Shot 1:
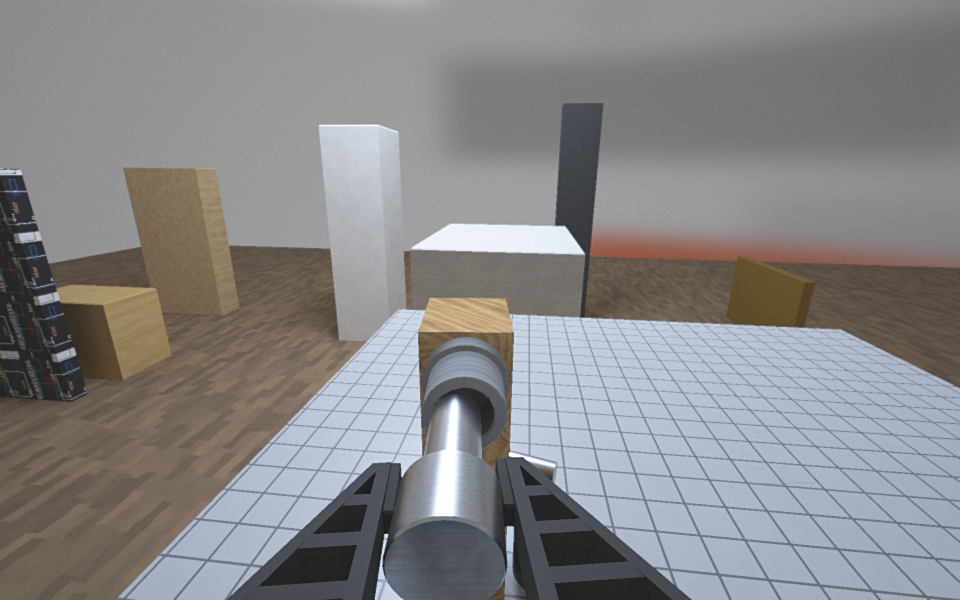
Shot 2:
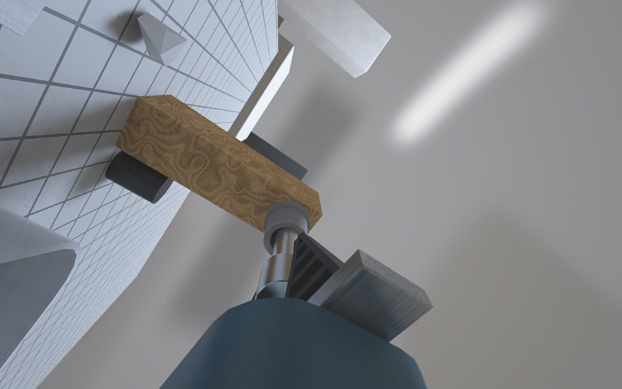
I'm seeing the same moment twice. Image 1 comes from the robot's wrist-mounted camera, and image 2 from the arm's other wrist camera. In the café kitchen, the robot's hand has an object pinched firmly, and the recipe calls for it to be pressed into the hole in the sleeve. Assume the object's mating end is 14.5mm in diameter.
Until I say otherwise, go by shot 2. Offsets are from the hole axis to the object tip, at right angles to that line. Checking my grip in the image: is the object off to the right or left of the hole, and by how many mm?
Right, 1 mm

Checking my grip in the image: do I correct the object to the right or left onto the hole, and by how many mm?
Left, 1 mm

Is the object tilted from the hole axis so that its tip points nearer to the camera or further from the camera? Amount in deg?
0°

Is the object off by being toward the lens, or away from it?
Toward the lens, 2 mm.

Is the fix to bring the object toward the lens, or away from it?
Away from the lens, 2 mm.
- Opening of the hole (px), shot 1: [464, 416]
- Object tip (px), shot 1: [456, 416]
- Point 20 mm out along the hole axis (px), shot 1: [462, 461]
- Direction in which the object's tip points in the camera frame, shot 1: [-0.01, -0.29, 0.96]
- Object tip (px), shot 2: [288, 238]
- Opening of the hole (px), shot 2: [285, 241]
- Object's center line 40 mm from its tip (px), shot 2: [284, 288]
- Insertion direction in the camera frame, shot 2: [-0.04, -0.37, 0.93]
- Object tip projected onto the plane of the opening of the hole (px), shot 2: [288, 238]
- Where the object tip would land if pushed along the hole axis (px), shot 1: [456, 415]
